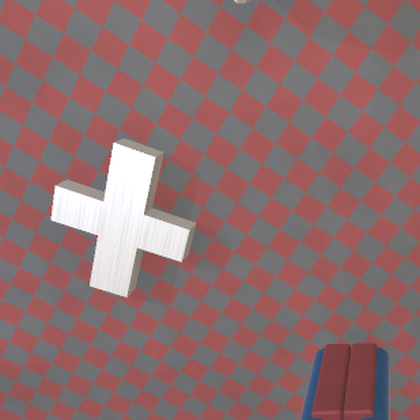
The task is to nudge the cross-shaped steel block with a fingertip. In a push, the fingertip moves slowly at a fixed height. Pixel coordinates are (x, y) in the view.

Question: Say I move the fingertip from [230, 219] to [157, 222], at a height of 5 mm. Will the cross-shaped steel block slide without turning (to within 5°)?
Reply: No
